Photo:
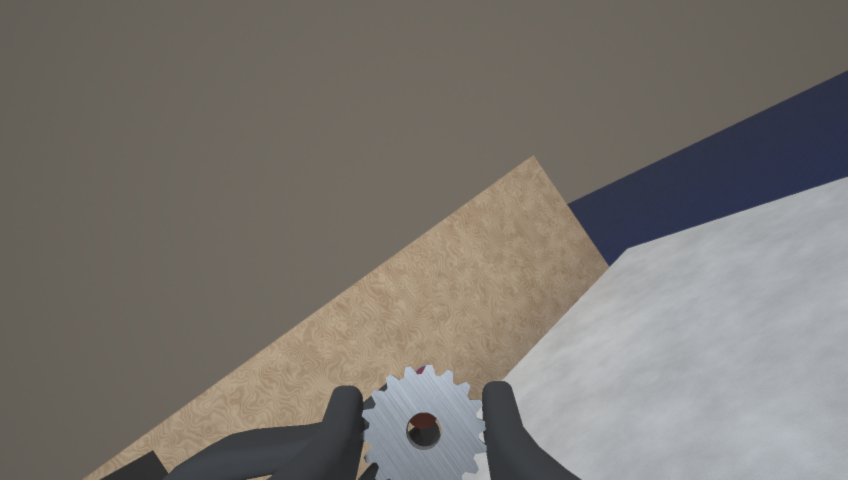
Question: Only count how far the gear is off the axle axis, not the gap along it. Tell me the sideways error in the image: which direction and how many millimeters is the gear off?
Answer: Right, 1 mm

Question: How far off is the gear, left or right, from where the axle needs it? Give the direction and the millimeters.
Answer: 1 mm right

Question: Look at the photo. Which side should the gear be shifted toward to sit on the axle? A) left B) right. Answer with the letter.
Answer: A

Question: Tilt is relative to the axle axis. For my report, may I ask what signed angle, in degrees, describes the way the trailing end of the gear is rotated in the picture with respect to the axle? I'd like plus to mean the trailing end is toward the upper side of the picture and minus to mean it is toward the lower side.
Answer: +5°

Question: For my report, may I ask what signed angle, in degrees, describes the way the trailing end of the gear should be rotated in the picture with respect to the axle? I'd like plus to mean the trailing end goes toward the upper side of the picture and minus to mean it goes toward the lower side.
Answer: -5°

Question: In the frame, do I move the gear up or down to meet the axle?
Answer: up
